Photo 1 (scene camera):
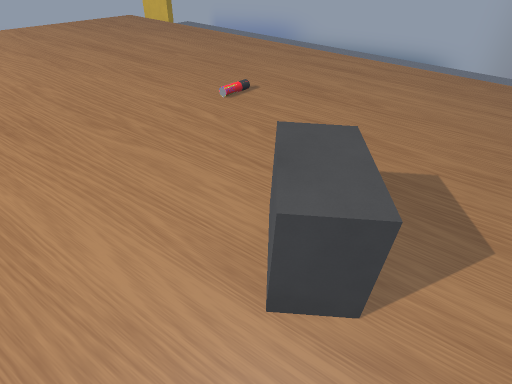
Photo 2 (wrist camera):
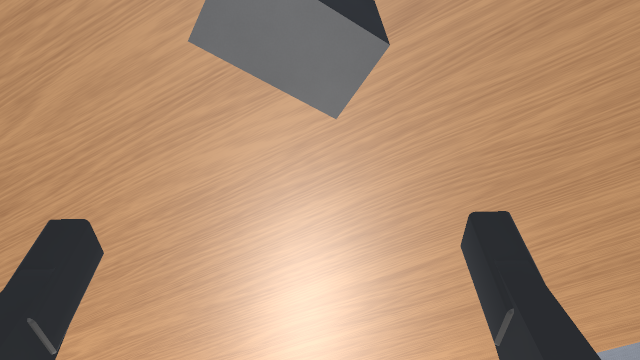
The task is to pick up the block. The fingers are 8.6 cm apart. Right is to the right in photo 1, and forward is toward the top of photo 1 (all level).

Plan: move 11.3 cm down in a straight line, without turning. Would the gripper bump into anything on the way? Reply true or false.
false
